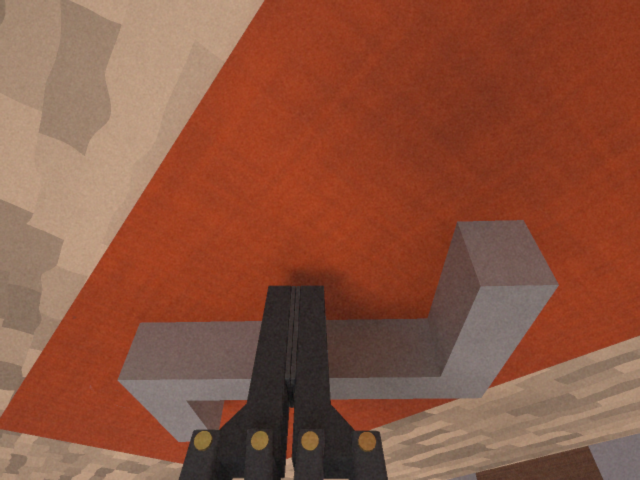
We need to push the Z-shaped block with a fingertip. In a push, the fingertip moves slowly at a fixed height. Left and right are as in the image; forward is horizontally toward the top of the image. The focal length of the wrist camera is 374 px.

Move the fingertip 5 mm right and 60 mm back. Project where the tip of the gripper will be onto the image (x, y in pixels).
[311, 371]

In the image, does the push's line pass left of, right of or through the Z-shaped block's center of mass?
Through it

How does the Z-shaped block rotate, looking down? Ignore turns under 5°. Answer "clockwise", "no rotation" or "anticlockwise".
no rotation

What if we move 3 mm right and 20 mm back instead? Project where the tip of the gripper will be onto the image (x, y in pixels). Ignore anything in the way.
[306, 331]
